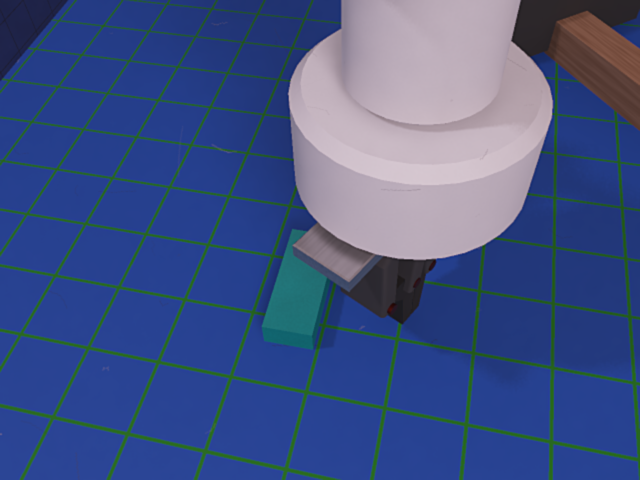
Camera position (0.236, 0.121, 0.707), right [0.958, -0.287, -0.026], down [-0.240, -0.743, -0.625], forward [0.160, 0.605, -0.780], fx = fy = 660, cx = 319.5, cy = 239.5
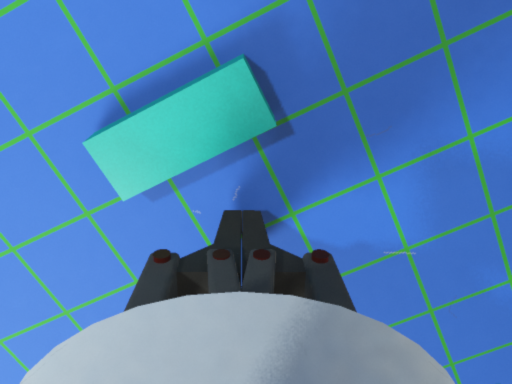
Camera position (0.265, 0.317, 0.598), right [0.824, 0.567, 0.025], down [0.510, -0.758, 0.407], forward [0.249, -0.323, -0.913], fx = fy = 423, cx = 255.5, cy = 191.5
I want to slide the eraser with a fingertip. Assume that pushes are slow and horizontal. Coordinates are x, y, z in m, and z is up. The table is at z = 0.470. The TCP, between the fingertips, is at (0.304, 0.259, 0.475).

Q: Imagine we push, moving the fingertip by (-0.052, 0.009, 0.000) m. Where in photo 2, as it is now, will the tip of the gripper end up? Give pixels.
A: (112, 126)

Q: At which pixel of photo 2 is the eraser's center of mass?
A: (181, 129)

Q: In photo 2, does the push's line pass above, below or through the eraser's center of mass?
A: Below it

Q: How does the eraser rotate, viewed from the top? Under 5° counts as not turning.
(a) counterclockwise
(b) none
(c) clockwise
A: c

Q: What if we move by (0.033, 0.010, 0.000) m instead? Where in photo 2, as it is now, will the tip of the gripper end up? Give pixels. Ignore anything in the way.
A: (336, 258)

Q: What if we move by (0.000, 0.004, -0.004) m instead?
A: (247, 219)

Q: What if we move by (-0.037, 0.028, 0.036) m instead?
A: (171, 137)

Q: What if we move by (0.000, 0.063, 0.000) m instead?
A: (364, 72)

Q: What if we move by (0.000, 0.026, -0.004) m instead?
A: (287, 166)
